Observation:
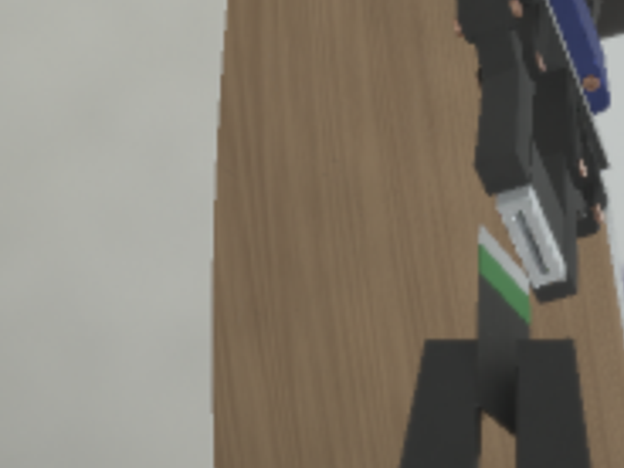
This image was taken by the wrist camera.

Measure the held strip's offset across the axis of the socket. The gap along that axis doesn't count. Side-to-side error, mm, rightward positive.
-5 mm

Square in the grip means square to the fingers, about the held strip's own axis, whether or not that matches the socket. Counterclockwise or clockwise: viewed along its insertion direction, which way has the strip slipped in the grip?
It has slipped counterclockwise in the grip.

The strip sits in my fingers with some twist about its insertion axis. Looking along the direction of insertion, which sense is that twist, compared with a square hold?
Counterclockwise

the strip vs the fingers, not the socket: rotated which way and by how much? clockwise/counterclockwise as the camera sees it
counterclockwise, 29°

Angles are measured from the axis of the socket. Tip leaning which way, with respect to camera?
Toward the camera.

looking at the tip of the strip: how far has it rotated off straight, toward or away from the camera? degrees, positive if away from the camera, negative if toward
-11°

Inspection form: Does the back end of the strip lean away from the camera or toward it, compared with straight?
The back end leans 11° away from the camera.

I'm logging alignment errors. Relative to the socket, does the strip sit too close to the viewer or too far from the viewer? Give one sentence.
It sits too close to the viewer.

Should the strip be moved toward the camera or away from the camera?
away from the camera

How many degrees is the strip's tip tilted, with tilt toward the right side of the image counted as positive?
-4°

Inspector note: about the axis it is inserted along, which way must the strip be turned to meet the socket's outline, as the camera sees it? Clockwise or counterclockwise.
clockwise
